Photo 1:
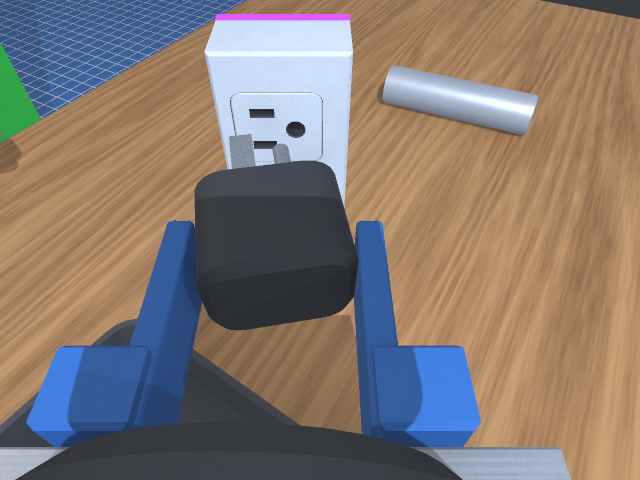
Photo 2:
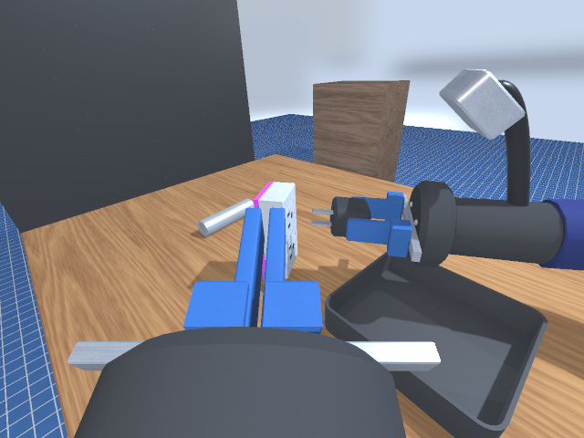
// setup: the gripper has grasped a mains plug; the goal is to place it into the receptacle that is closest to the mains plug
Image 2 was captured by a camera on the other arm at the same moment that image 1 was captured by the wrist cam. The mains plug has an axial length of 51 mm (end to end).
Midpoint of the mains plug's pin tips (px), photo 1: [260, 150]
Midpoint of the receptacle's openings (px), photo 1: [278, 129]
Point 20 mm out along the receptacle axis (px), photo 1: [274, 167]
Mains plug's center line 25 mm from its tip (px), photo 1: [270, 215]
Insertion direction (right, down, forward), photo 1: [0.00, -0.75, 0.67]
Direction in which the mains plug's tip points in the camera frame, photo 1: [-0.18, -0.80, 0.58]
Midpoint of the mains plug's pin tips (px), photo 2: [312, 213]
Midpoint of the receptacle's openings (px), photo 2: [290, 217]
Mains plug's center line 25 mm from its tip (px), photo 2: [338, 216]
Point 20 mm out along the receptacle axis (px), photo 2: [310, 219]
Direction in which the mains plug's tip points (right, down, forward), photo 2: [-1.00, -0.09, 0.04]
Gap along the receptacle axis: 22.8 mm
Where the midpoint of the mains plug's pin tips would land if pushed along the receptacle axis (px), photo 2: [289, 211]
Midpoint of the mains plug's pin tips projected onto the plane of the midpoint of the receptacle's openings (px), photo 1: [266, 108]
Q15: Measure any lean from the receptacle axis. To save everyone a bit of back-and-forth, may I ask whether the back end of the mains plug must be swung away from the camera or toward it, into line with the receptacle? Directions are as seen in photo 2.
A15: Toward
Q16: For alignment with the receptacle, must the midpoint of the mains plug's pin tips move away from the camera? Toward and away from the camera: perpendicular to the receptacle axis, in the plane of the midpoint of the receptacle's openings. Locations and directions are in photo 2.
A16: Yes
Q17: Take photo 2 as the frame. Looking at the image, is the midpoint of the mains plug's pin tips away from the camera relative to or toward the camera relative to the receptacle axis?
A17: Toward
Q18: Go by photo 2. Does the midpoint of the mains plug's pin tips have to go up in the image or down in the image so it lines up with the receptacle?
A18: Down
